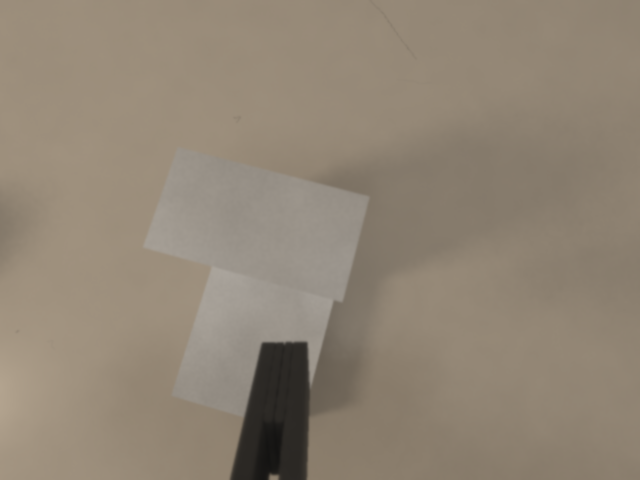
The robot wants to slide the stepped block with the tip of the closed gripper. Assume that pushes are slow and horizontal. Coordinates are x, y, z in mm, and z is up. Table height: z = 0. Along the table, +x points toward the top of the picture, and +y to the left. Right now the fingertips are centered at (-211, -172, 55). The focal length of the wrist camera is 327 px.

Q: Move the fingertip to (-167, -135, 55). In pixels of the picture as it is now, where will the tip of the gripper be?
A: (160, 204)

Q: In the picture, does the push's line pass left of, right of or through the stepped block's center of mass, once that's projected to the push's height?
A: Left of it

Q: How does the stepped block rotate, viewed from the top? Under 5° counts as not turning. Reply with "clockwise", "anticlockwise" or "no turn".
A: clockwise

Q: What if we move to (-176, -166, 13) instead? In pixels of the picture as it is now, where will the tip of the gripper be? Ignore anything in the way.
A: (285, 250)

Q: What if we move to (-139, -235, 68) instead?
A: (535, 84)
